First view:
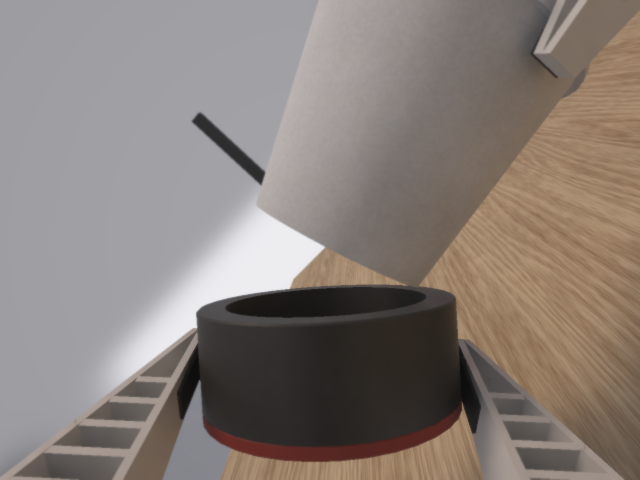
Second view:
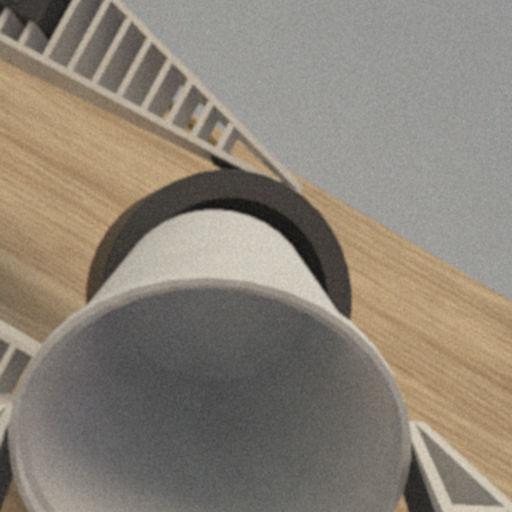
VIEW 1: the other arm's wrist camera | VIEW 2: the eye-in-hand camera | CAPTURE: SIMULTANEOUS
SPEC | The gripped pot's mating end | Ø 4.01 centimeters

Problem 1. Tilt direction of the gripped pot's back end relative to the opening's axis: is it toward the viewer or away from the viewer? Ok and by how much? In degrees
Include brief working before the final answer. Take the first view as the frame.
If it were straight, the gripped pot would be seen about 89° from end-on
It's seen about 86° from end-on
Its back end leans 89 - 86 = 3° toward the viewer, so its leading end points away from the viewer
Answer: Toward, 3°
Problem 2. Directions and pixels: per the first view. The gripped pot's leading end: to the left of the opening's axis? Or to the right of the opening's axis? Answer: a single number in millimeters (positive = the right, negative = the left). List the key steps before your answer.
Leading end at [337, 244], opening at [325, 299]
Gap along the axis ≈ 13.3 mm
Pushed straight in, it lands at [340, 303]
Its miss has a component of 14.8 px to the right
Scale that way ≈ 4.3 px/mm
Offset = 14.8 / 4.3 = 3.4 mm
Answer: 3.4
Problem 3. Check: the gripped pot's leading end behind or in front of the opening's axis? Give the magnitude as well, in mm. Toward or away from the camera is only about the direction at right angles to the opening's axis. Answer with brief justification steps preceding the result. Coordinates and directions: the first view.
The first view: leading end at [337, 244], opening at [325, 299]
The second view: leading end at [213, 300], opening at [232, 301]
Let g be the gap along the axis, d the offset away from the first view's camera, and s the offset to the right in the first view
s ≈ 3.4 mm
In the first view it looks 12.1 mm out along the axis: 0.99 g + 0.14 d = 12.1
In the second view it looks -3.9 mm out along the axis: 0.32 g + 0.88 d - 0.36 s = -3.9
Solving: g = 13.3 mm, d = -7.9 mm
Answer: In front, 7.9 mm
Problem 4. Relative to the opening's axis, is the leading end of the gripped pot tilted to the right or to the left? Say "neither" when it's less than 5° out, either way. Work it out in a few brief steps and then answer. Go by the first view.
Leading end at [337, 244]
50 mm back along its center line: [442, 38]
If it were straight, that would be at [324, 19]
The difference has a component of 115.4 px to the right
At about 4.58 px/mm, that's 115.4 / 4.58 = 25.2 mm
Its back end leans asin(25.2 / 50) = 30° that way, so its leading end points to the left
Answer: Left
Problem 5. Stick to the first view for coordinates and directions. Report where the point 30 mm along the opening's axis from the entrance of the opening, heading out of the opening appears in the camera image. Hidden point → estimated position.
[318, 175]
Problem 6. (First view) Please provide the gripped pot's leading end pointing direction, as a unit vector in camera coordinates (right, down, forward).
[-0.45, 0.89, 0.08]
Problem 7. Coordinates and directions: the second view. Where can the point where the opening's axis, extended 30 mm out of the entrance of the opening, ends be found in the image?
[282, 305]
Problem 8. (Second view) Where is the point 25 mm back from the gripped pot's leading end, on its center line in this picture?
[211, 362]
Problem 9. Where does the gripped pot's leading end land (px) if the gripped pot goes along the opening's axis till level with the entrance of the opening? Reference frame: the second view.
[196, 299]
